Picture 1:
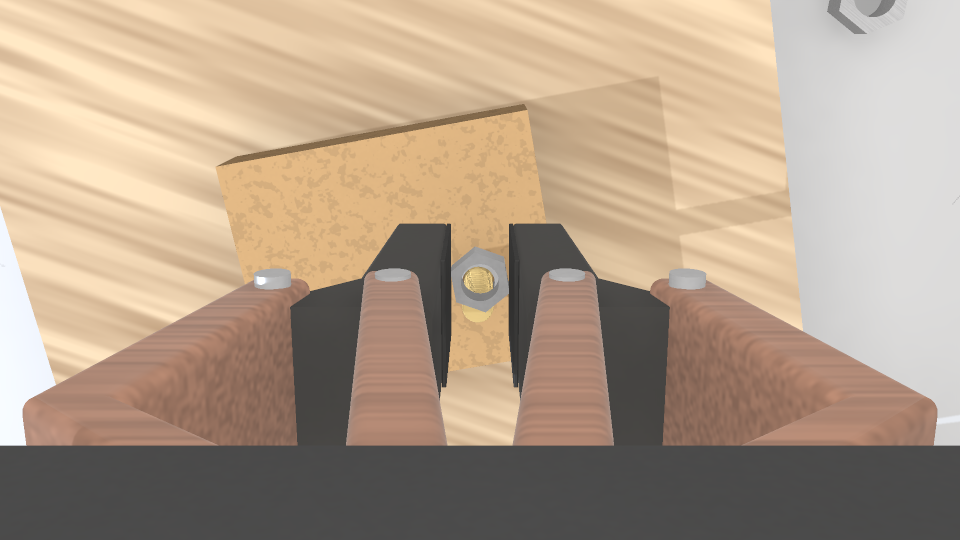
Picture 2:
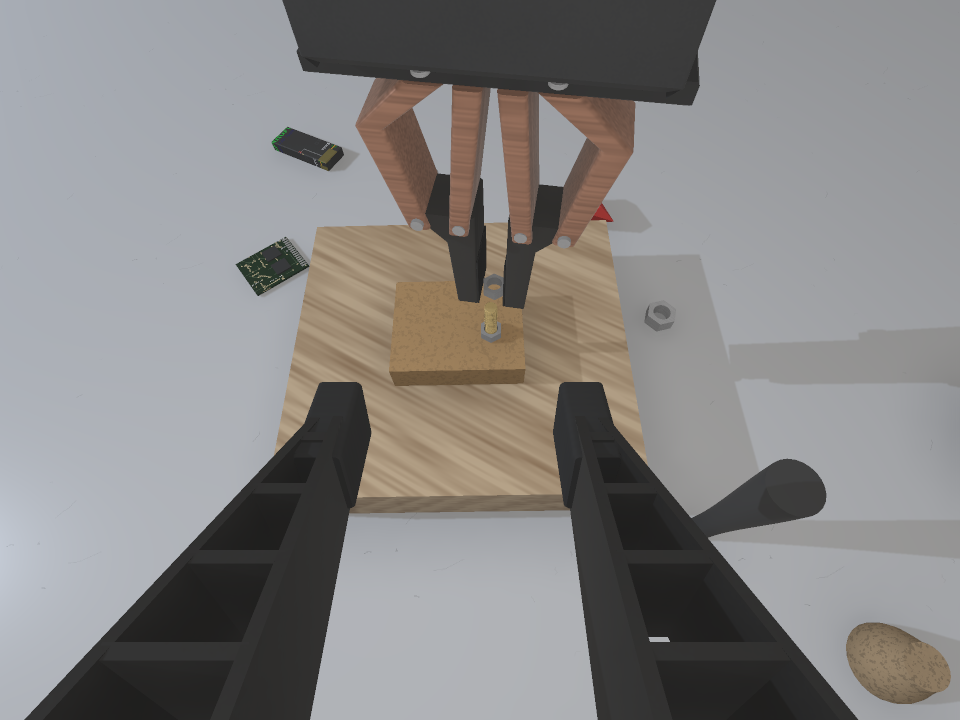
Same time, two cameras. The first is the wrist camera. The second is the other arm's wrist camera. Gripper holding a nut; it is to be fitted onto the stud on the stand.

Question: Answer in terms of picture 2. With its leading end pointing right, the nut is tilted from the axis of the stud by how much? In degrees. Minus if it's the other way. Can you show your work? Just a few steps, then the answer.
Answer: Leading end at [494, 290]
10 mm back along its center line: [494, 276]
If it were straight, that would be at [494, 276]
The difference has a component of 0.2 px left
At about 2.31 px/mm, that's 0.2 / 2.31 = 0.1 mm
Its back end leans asin(0.1 / 10) = 1° that way, so its leading end points right
So: +1

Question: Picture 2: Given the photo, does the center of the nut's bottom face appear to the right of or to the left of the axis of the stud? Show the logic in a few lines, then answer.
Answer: Leading end at [494, 290], stud at [490, 307]
Gap along the axis ≈ 3.1 mm
Pushed straight on, it lands at [494, 294]
Its miss has a component of 3.5 px right
Scale that way ≈ 2.21 px/mm
Offset = 3.5 / 2.21 = 1.6 mm
So: right

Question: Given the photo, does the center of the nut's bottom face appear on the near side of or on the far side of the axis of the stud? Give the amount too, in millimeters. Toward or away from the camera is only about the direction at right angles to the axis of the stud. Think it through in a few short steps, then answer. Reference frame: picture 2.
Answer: Picture 2: leading end at [494, 290], stud at [490, 307]
Picture 1: leading end at [480, 275], stud at [477, 308]
Let g be the gap along the axis, d the offset away from picture 2's camera, and s the offset to the right in picture 2
s ≈ 1.6 mm
In picture 2 it looks 7.5 mm out along the axis: 0.55 g + 0.83 d - 0.01 s = 7.5
In picture 1 it looks -5.9 mm out along the axis: 0.29 g - 0.94 d - 0.17 s = -5.9
Solving: g = 3.2 mm, d = 7.0 mm
So: far side, 7.0 mm
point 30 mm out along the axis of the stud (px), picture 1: [476, 363]
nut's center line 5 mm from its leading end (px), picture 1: [480, 282]
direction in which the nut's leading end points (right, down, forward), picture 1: [0.01, -0.25, 0.97]
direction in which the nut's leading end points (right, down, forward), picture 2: [0.03, 0.46, 0.89]
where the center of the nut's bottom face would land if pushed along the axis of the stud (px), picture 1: [480, 271]

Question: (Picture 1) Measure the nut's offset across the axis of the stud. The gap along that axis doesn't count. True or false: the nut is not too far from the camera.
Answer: True
